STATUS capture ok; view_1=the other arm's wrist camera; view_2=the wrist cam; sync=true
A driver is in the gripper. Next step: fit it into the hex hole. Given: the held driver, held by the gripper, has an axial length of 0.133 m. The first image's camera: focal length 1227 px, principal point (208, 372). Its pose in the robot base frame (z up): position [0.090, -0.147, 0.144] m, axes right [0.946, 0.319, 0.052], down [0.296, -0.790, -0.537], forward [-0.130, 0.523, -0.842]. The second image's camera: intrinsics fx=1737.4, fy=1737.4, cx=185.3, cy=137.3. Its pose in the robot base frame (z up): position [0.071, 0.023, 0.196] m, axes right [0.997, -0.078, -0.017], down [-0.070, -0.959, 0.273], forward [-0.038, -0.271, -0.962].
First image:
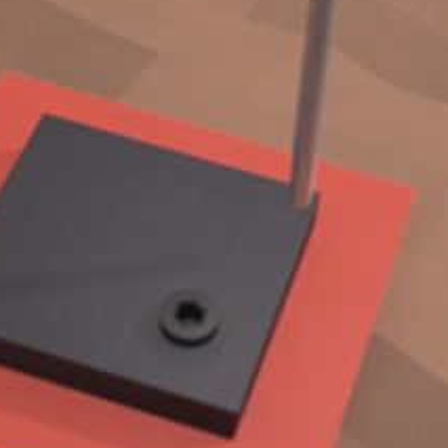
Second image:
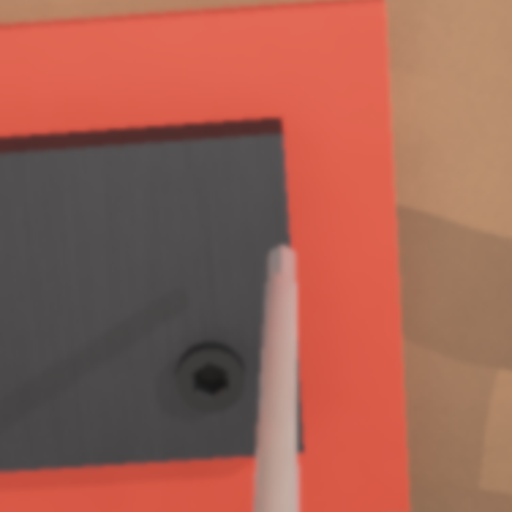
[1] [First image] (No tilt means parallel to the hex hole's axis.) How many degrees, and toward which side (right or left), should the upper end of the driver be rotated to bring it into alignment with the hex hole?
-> 2° to the right

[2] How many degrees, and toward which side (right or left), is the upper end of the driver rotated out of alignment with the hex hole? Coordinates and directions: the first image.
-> 2° to the left

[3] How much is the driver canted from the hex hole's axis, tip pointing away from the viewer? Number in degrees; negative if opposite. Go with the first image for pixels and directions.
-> -3

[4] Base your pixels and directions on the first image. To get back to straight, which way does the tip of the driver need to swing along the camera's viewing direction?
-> Away from the camera

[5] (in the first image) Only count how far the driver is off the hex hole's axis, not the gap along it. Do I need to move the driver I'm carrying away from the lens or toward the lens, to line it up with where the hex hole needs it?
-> I need to move it toward the lens.

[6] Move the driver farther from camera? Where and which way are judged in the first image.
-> No
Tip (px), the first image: (298, 201)
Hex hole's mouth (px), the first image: (189, 313)
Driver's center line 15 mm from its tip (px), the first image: (309, 115)
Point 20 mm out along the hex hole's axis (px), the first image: (196, 213)
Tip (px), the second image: (282, 258)
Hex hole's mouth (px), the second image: (210, 381)
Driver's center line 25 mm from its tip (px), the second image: (280, 339)
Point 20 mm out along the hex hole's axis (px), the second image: (209, 460)
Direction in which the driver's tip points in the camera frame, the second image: [0.06, -0.24, 0.97]
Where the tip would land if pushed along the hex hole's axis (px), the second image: (279, 235)
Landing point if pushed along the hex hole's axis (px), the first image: (292, 236)

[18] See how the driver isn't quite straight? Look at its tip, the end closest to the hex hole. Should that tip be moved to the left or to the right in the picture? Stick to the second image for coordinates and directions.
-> Left
